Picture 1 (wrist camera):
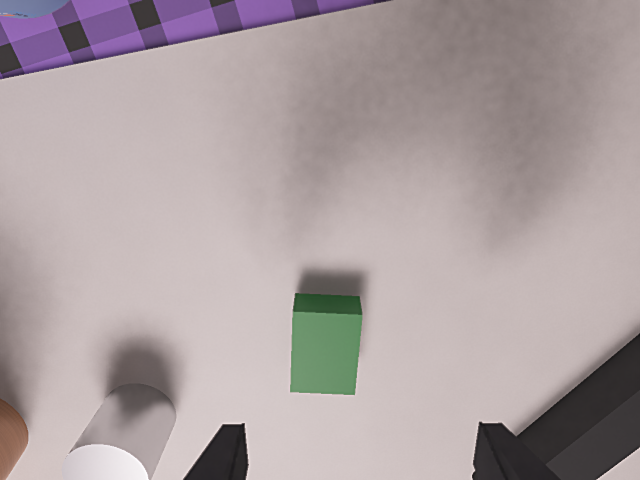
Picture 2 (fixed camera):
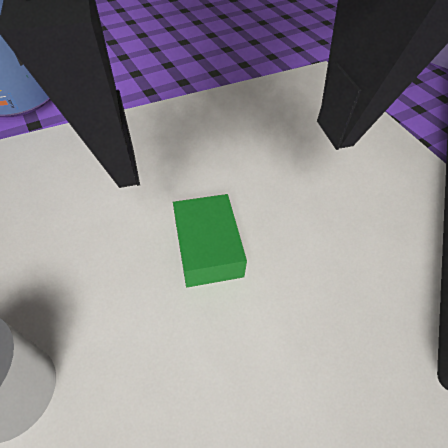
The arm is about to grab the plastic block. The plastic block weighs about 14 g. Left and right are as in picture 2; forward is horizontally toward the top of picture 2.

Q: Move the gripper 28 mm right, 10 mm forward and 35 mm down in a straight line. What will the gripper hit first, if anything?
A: Nothing
